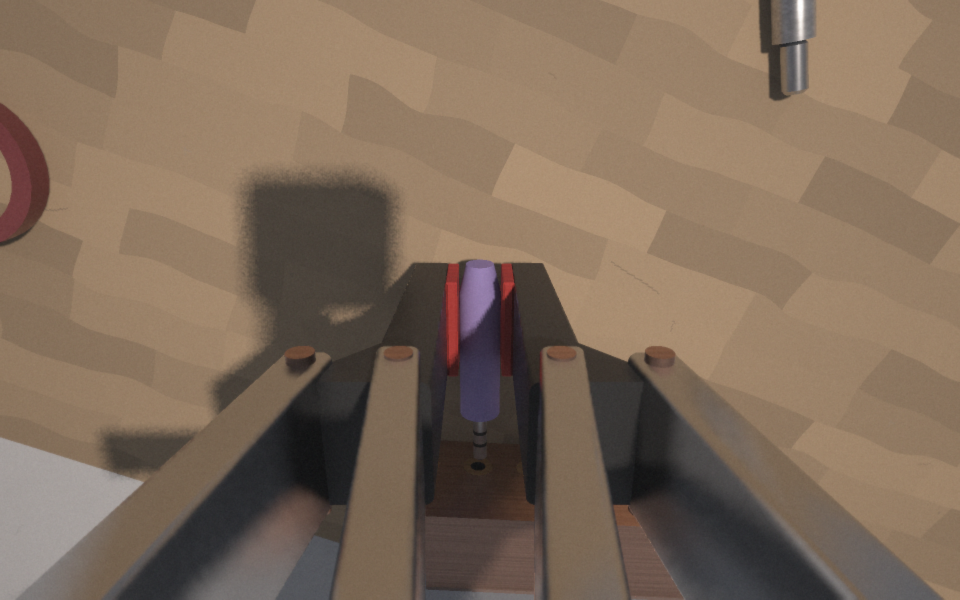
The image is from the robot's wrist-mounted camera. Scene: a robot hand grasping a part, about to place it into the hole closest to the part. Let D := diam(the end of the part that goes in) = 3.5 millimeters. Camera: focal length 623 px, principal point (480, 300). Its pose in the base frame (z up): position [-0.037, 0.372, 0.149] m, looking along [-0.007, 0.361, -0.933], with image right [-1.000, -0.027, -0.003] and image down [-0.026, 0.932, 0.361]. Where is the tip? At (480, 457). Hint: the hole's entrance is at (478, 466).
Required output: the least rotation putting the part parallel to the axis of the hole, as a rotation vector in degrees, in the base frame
[0, 0, -3]
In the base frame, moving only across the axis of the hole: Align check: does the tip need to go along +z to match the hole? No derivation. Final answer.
yes
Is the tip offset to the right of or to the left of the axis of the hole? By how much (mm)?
0.4 mm right
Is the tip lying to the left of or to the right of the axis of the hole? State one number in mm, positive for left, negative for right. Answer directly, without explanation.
-0.4
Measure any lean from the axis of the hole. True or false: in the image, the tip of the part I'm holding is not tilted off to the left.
True
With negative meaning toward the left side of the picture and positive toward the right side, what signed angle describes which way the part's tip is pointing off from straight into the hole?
+3°
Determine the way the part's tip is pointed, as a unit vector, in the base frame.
[-0.03, 1.00, -0.01]
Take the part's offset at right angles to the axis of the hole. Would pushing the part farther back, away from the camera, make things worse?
Yes
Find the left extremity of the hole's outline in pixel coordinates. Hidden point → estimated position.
(470, 465)
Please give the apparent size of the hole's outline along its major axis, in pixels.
15
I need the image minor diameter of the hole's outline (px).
9
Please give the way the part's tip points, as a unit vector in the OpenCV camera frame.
[0.00, 0.93, 0.37]
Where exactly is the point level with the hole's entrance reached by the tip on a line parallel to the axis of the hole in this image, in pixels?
(479, 464)
